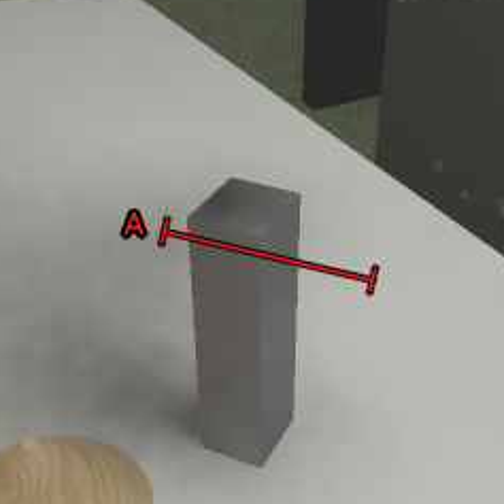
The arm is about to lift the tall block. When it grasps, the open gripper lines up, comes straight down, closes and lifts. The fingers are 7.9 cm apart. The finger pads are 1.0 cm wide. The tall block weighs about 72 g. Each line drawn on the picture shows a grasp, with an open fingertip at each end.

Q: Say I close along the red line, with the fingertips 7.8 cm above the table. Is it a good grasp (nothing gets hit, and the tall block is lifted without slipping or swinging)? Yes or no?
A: Yes
